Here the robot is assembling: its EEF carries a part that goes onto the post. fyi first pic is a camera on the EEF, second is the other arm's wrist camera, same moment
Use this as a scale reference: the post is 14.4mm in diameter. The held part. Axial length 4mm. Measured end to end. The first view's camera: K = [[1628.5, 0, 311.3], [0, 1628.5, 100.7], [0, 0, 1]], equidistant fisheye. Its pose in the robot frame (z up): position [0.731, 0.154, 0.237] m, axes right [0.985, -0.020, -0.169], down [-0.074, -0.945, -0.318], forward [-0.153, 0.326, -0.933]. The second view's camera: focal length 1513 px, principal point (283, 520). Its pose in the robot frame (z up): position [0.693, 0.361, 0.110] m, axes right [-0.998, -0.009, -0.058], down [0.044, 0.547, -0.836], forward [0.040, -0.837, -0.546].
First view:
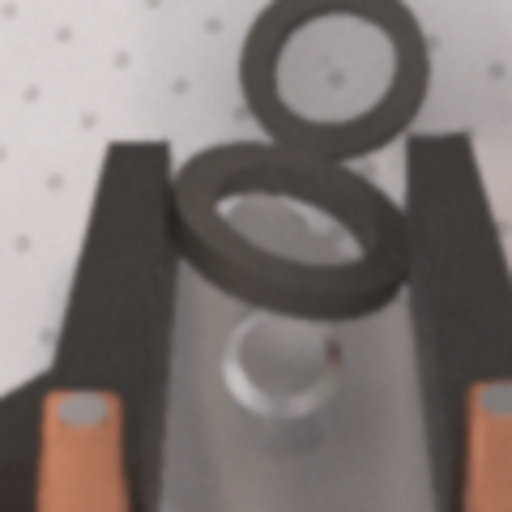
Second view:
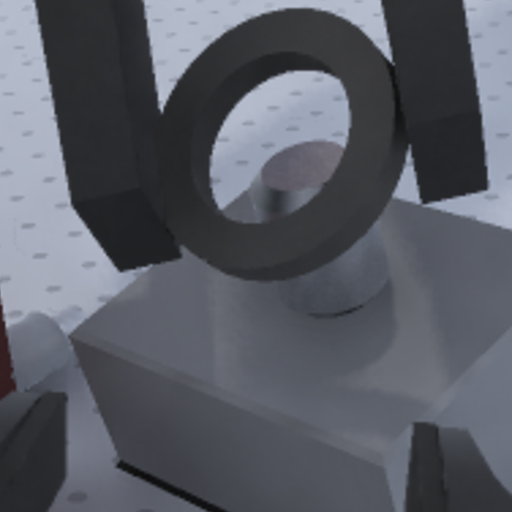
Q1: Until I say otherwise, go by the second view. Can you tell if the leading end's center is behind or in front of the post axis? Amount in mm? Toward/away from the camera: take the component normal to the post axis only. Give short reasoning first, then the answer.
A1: The second view: leading end at (286, 153), post at (304, 165)
The first view: leading end at (285, 243), post at (283, 356)
Let g be the gap along the axis, d the offset away from the second view's camera, and s the offset to the right in the second view
s ≈ -1.6 mm
In the second view it looks 1.7 mm out along the axis: 0.87 g + 0.5 d = 1.7
In the first view it looks 13.3 mm out along the axis: 0.35 g - 0.93 d - 0.06 s = 13.3
Solving: g = 8.3 mm, d = -11.1 mm
=> In front, 11.1 mm

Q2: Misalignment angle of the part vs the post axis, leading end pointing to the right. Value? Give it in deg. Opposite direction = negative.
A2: 20

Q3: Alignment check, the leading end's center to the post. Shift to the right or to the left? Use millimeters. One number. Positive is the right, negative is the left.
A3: 1.6

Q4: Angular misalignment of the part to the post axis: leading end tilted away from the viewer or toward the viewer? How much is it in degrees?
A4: Away, 29°
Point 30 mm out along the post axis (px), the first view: (278, 253)
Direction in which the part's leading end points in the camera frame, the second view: [0.46, 0.19, 0.87]
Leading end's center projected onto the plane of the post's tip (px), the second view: (303, 217)
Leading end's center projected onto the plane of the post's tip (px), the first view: (286, 271)

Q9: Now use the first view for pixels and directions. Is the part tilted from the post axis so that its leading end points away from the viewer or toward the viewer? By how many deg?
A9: Toward, 30°

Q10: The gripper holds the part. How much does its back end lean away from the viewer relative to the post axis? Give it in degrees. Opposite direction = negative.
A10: 30
